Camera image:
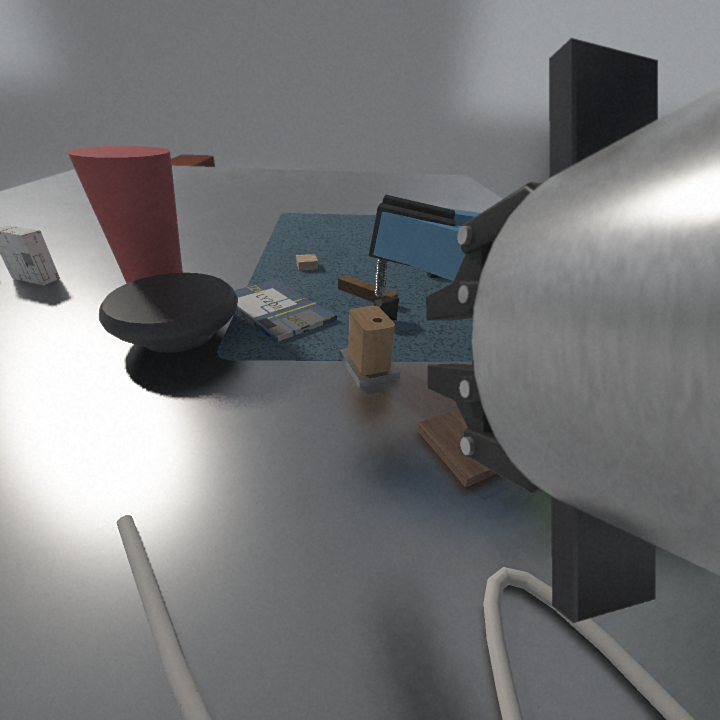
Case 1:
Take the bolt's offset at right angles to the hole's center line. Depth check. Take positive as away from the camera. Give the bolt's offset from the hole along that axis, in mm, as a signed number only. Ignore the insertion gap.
-2.9
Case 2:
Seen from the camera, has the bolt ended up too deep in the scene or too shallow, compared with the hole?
Too shallow
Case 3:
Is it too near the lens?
Yes
